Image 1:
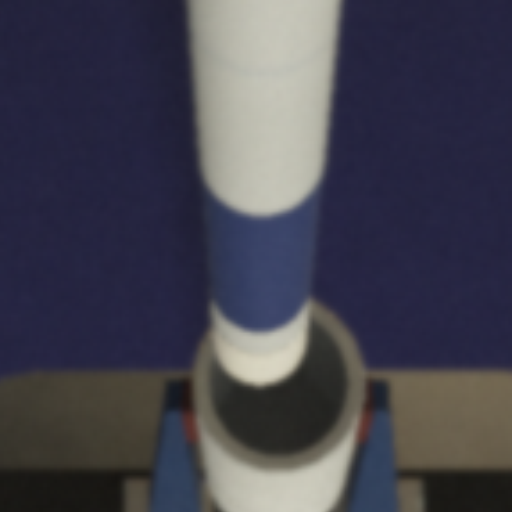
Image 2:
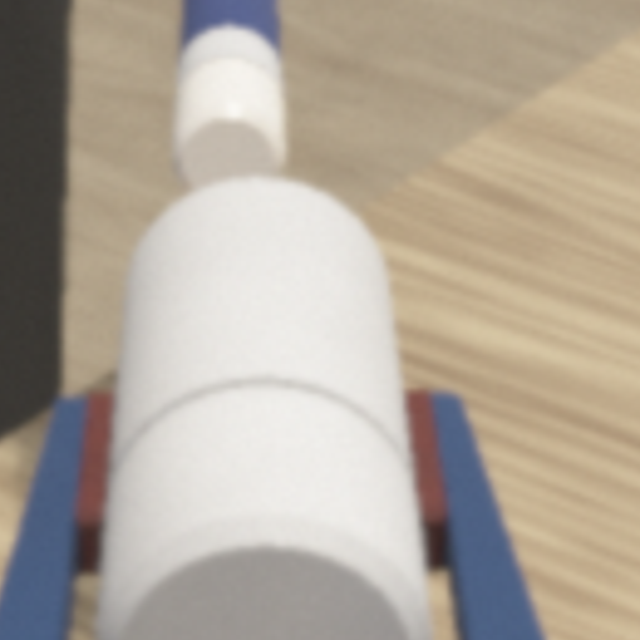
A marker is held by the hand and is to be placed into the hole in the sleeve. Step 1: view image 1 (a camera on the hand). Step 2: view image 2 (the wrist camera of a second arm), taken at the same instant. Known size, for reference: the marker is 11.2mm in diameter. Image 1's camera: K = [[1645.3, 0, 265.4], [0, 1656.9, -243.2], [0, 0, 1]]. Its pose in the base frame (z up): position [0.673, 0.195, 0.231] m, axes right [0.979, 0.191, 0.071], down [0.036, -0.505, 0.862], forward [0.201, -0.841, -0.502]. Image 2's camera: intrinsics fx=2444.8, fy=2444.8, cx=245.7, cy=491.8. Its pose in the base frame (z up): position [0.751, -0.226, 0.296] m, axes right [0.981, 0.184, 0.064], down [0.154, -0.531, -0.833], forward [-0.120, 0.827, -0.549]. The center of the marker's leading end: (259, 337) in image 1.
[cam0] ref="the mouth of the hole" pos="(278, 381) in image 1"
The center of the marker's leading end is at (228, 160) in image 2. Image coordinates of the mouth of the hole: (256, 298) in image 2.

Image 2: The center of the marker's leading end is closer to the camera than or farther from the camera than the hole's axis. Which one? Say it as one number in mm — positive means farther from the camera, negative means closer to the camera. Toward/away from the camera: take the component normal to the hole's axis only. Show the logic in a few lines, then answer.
Image 2: leading end at (228, 160), hole at (256, 298)
Image 1: leading end at (259, 337), hole at (278, 381)
Let g be the gap along the axis, d the offset away from image 2's camera, and s the offset to the right in image 2
s ≈ -2.5 mm
In image 2 it looks 13.6 mm out along the axis: 0.44 g - 0.9 d - 0.01 s = 13.6
In image 1 it looks 4.9 mm out along the axis: 0.21 g + 0.98 d + 0.04 s = 4.9
Solving: g = 28.7 mm, d = -1.0 mm
Final answer: -1.0
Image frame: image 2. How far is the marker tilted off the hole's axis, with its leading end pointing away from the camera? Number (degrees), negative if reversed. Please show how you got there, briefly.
Leading end at (228, 160)
30 mm back along its center line: (229, 56)
If it were straight, that would be at (228, 51)
The difference has a component of 4.7 px farther from the camera
At about 8.71 px/mm, that's 4.7 / 8.71 = 0.5 mm
Its tail end leans asin(0.5 / 30) = 1° that way, so its leading end points closer to the camera
Final answer: -1
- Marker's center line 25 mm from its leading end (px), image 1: (260, 276)
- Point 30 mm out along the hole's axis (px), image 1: (280, 325)
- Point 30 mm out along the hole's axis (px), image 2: (254, 164)
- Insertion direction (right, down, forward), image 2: [0.01, 0.51, -0.86]
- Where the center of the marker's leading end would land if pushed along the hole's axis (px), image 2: (228, 288)
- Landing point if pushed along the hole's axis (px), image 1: (259, 389)
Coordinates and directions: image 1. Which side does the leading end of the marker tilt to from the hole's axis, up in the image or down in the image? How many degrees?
1° down
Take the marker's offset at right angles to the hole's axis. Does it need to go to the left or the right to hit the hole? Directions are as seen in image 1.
right
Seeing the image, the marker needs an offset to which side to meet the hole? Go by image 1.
The right
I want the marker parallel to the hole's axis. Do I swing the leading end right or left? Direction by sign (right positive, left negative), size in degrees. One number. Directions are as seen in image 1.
0
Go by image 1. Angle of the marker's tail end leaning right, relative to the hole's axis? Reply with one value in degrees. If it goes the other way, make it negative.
0
